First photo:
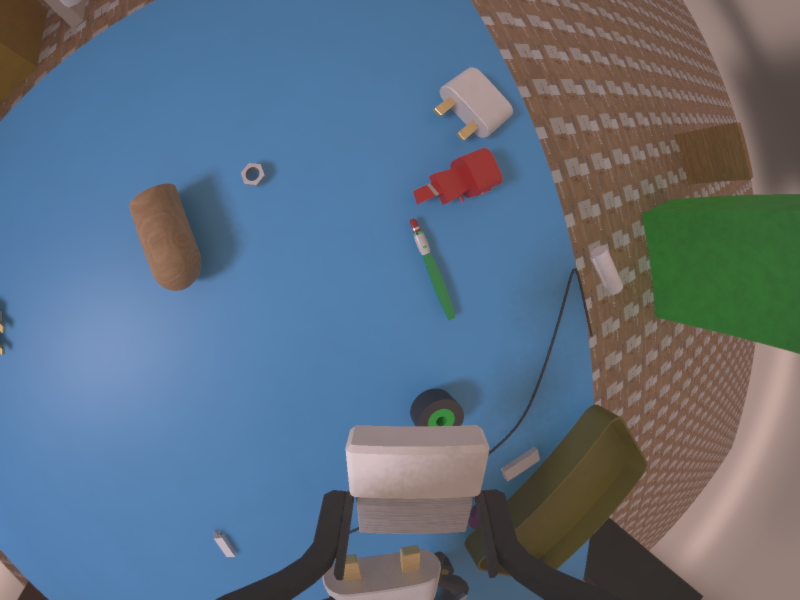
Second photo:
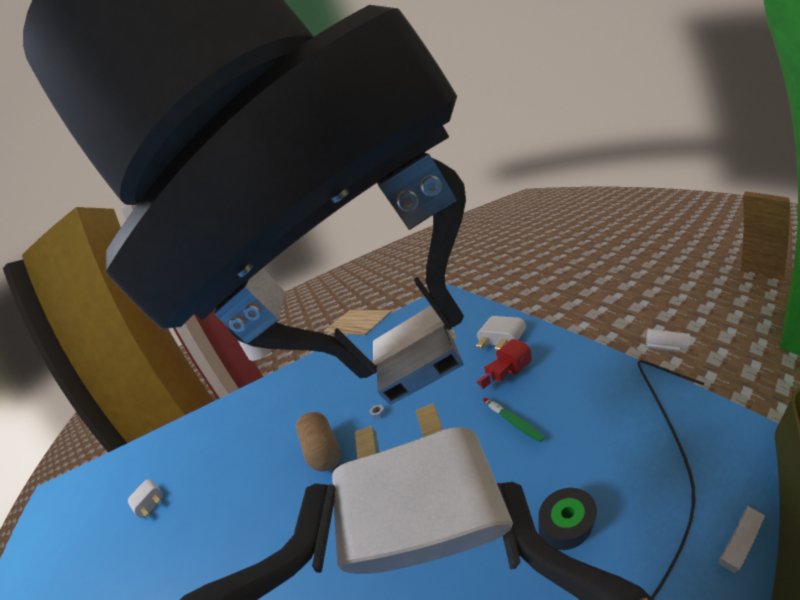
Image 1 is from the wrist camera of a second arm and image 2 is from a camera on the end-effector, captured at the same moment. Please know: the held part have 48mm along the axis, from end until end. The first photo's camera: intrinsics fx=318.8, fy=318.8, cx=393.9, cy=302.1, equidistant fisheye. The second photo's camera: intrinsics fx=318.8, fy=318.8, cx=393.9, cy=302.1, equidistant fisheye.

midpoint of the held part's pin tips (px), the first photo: (378, 555)
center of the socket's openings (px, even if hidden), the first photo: (412, 523)
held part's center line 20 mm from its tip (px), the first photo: (382, 575)
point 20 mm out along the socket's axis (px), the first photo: (410, 554)
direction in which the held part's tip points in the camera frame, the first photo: [-0.03, -0.95, -0.30]
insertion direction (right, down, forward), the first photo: [0.01, -0.98, -0.21]
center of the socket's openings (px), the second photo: (420, 378)
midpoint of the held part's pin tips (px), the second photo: (395, 420)
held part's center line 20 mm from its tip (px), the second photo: (405, 470)
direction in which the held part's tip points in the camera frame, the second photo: [-0.15, -0.48, 0.86]
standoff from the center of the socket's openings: 0.017 m
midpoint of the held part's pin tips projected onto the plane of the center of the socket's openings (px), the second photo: (392, 388)
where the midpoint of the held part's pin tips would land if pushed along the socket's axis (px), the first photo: (377, 528)

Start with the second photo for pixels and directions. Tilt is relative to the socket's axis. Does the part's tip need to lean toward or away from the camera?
It needs to lean away from the camera.

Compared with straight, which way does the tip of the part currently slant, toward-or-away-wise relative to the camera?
Toward the camera

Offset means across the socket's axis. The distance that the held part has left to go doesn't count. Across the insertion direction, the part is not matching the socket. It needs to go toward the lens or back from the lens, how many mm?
Toward the lens, 3 mm.

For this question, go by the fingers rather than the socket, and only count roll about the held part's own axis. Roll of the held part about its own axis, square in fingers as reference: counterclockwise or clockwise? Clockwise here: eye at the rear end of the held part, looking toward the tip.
counterclockwise

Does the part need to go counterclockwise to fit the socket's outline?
Yes

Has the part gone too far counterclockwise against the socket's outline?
No

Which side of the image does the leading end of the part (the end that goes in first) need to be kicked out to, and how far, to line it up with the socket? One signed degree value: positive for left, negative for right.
-4°

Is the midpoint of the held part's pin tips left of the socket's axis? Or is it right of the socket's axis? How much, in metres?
0.011 m left

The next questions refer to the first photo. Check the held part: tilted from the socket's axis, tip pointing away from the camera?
no

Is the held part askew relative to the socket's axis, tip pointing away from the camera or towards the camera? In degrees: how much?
6° towards

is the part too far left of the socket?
yes
